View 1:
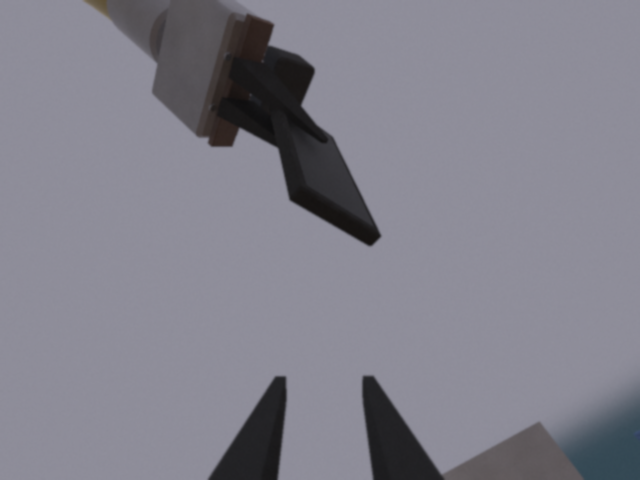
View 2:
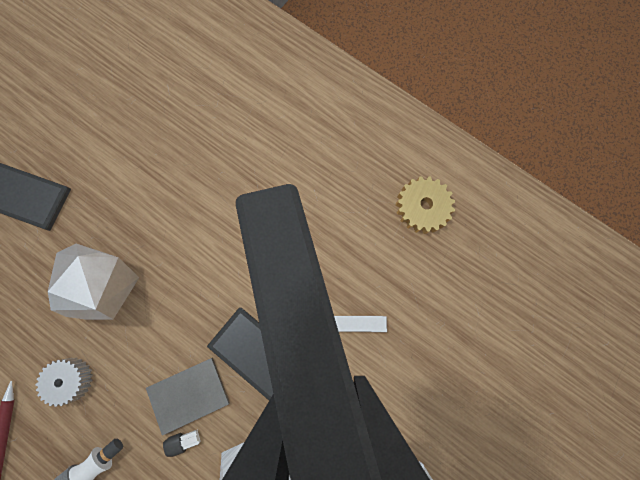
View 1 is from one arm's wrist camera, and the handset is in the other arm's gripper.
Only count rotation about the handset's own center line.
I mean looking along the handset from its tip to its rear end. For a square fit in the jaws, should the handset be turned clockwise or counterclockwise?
Counterclockwise
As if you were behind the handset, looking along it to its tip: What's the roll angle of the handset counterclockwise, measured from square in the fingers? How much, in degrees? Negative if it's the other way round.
15
